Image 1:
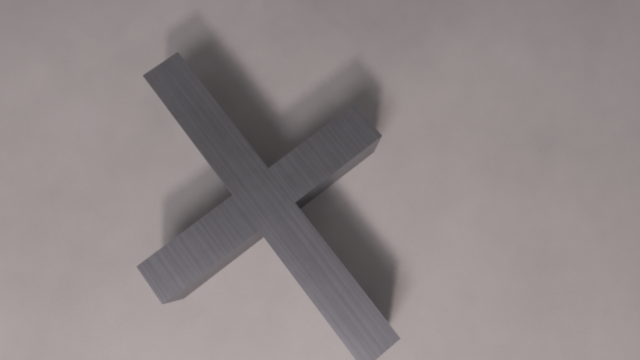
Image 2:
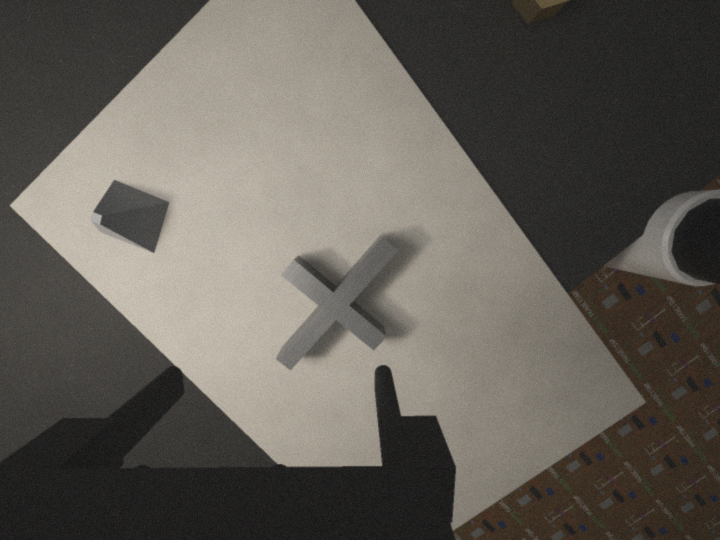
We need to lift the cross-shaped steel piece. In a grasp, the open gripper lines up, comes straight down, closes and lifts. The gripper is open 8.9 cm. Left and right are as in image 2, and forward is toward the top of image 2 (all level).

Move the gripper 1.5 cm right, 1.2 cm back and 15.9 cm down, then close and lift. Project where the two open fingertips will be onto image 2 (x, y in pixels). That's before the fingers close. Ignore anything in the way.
[290, 304] and [379, 303]

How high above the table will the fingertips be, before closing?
0.8 cm

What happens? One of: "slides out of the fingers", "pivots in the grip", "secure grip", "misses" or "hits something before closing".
secure grip
